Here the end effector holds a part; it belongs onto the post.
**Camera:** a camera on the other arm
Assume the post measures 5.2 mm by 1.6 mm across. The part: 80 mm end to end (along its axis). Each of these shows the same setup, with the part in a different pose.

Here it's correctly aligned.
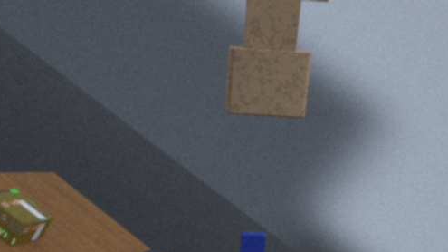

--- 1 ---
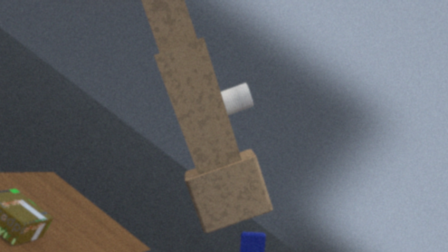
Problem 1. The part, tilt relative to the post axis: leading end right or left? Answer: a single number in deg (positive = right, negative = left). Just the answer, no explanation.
22
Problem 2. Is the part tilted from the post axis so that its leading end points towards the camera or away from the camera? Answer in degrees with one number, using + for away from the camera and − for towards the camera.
-2
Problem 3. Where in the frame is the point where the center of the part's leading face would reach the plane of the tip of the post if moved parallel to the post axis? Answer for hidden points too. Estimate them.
(235, 231)
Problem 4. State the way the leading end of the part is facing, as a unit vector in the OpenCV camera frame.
[0.32, 0.89, 0.32]

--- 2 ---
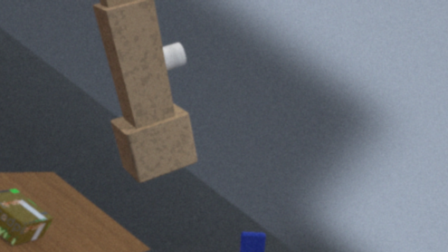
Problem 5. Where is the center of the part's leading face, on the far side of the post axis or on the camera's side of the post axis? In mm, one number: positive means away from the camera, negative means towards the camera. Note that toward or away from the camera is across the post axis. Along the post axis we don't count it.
15.7
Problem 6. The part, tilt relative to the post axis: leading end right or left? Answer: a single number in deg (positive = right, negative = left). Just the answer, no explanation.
12
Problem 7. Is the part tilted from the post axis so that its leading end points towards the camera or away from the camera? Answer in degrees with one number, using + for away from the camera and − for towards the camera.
13
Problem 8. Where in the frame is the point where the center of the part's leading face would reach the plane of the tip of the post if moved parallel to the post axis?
(159, 205)
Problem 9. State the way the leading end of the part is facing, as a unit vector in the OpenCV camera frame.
[0.15, 0.81, 0.57]
